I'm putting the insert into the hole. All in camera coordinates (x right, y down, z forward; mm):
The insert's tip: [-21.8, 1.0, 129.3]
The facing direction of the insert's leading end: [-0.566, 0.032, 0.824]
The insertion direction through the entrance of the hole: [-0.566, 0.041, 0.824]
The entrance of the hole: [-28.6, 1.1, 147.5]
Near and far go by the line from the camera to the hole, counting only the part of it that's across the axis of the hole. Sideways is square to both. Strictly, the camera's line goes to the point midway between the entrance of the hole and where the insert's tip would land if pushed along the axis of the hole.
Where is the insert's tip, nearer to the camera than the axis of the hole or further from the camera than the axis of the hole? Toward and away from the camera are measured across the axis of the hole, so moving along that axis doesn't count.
nearer
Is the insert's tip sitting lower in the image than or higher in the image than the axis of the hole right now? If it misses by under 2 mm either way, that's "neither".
neither
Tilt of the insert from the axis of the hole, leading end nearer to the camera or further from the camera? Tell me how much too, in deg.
0°
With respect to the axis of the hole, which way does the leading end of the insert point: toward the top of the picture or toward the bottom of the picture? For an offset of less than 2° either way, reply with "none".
none
